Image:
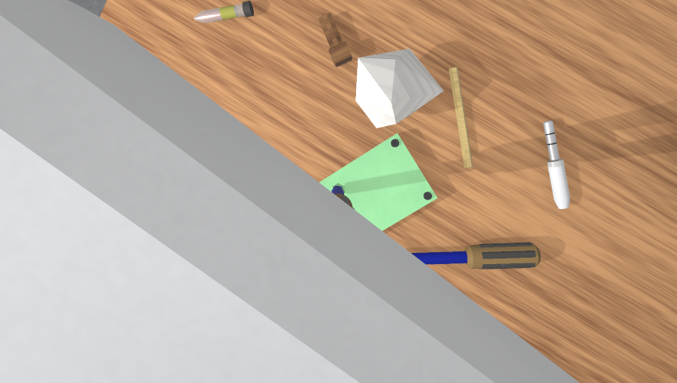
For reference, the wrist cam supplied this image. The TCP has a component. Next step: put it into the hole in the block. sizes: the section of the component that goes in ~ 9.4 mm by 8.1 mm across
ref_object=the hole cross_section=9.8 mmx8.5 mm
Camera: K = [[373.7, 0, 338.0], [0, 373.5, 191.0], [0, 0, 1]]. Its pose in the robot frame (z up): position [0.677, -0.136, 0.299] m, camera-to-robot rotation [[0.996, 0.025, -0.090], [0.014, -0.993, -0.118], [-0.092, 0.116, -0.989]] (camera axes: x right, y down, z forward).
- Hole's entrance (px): [339, 189]
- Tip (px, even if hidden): [337, 191]

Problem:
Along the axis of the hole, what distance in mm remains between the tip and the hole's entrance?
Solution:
Unclear from nearly end-on: about 0 to 15 mm. A look from the side would help.
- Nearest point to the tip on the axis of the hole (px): [338, 190]
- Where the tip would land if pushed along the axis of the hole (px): [338, 190]

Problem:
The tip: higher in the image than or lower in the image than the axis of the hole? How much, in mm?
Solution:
0 mm

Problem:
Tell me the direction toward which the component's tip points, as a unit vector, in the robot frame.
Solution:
[-0.09, 0.06, -0.99]

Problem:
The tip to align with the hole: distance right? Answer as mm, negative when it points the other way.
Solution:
1

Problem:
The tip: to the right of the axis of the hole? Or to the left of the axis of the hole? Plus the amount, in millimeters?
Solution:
1 mm left

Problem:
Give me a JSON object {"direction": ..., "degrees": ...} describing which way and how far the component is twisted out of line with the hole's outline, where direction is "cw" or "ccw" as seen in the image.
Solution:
{"direction": "ccw", "degrees": 19}

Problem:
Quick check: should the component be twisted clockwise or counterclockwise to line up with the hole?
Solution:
clockwise

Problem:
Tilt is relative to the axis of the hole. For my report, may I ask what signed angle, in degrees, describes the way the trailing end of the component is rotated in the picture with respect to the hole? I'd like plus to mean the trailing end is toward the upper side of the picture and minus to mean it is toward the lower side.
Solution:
-3°

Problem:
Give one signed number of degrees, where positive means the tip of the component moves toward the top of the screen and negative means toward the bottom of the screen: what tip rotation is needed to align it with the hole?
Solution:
-3
